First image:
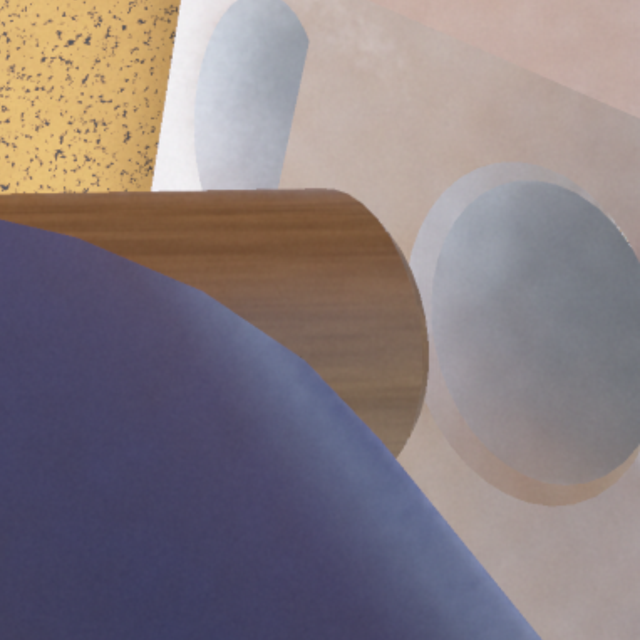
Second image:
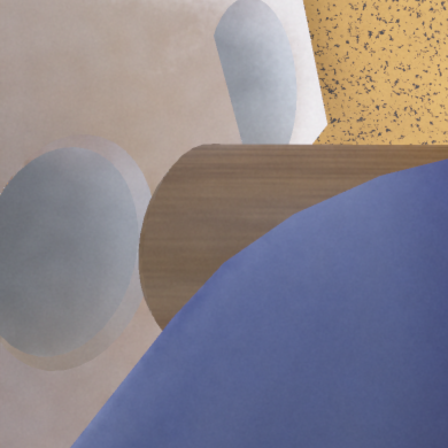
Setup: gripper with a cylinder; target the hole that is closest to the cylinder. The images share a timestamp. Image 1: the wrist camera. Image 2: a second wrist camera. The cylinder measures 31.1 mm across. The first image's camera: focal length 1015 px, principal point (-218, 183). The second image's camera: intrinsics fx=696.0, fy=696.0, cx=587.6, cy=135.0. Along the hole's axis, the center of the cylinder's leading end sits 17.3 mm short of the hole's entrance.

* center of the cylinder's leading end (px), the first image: (345, 332)
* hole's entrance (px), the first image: (511, 329)
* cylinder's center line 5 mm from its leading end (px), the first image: (299, 333)
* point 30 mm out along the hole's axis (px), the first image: (235, 335)
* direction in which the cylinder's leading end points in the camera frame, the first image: [1.00, -0.02, 0.03]
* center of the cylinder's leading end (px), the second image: (195, 243)
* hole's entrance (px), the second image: (82, 249)
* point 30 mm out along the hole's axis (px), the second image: (273, 250)
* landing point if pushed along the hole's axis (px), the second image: (86, 242)
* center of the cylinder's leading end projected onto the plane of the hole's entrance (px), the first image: (503, 329)
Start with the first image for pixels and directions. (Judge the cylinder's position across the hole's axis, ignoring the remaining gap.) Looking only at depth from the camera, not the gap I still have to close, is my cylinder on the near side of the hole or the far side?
It's on the far side.
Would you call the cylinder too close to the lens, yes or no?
No
